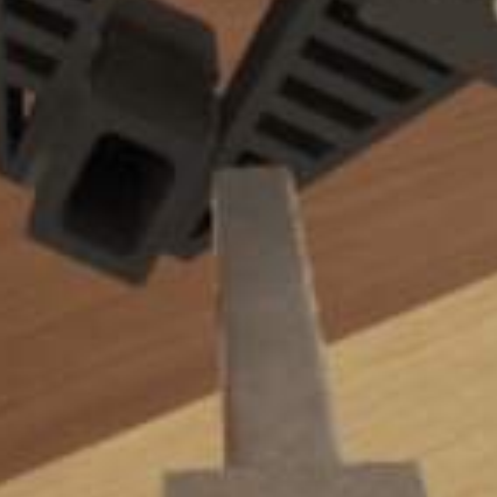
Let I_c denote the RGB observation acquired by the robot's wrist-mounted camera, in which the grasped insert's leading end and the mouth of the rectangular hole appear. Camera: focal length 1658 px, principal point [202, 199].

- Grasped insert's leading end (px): [252, 219]
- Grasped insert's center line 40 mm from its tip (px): [276, 426]
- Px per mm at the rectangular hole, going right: 10.4
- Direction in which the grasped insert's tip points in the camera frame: [-0.01, -0.34, 0.94]
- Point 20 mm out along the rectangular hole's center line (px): [107, 274]
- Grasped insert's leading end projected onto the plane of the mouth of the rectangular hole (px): [248, 178]
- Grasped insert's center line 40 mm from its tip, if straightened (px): [275, 427]
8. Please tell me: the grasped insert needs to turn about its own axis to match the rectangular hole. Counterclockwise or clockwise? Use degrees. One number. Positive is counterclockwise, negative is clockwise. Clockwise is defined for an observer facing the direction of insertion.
-29
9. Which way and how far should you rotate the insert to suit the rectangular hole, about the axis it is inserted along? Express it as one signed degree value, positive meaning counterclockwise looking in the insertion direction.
-29°
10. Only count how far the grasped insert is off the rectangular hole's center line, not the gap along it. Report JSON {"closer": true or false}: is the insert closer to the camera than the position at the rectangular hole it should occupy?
{"closer": true}
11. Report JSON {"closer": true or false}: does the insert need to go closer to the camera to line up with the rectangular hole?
{"closer": false}
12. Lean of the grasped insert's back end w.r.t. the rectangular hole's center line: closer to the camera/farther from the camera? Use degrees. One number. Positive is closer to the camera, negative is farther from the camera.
0
